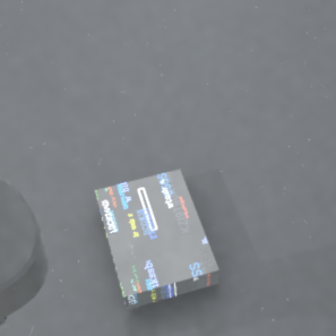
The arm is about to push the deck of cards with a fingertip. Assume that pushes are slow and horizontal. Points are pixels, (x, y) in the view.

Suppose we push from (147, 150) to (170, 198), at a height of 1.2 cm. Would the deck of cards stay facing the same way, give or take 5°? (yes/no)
no
